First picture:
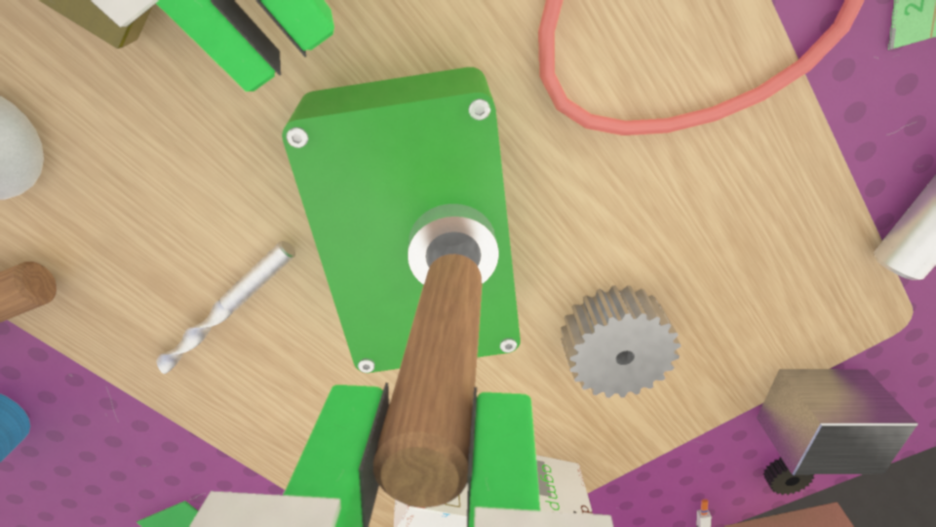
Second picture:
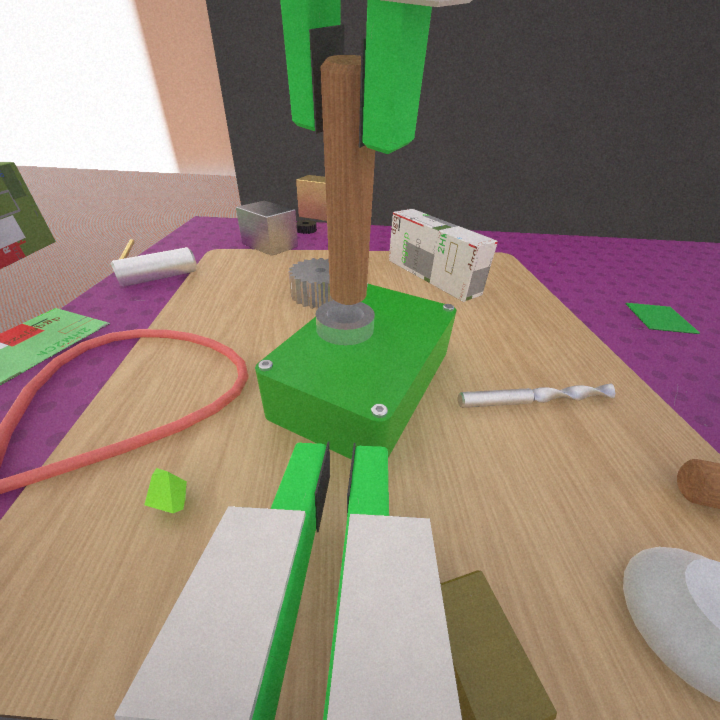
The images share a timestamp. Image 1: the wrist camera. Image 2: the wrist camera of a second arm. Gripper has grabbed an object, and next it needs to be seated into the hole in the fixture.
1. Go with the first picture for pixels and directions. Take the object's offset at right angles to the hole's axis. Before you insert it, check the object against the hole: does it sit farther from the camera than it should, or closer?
Farther
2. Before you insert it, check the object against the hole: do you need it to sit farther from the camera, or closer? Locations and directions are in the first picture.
Closer
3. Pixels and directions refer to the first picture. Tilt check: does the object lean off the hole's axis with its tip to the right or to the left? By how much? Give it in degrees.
6° right
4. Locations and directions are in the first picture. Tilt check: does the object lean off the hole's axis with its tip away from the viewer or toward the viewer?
away
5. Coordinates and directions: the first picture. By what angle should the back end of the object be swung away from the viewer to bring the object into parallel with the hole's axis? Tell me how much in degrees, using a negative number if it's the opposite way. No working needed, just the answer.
10
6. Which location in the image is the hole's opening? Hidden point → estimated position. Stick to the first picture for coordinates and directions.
(453,256)
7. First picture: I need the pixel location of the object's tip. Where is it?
(454,277)
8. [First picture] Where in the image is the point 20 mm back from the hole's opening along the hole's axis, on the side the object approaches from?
(456,288)
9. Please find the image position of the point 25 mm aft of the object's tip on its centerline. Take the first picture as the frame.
(448,311)
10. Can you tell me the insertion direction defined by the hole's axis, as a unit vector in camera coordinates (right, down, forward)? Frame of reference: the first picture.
[-0.06, -0.53, 0.85]
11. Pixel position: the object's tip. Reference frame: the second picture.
(348,295)
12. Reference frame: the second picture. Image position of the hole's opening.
(345,313)
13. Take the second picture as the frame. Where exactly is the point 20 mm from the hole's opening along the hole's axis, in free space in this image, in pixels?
(345,279)
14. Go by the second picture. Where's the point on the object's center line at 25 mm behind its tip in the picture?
(348,254)
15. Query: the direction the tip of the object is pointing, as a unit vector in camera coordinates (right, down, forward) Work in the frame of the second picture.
[-0.03, 0.63, 0.78]
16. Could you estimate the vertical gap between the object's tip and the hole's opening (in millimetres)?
10
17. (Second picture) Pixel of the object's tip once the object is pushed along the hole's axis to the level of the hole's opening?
(348,311)
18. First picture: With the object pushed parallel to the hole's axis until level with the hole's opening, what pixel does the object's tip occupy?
(453,262)
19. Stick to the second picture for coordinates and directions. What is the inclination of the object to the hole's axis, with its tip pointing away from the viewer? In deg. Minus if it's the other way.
12
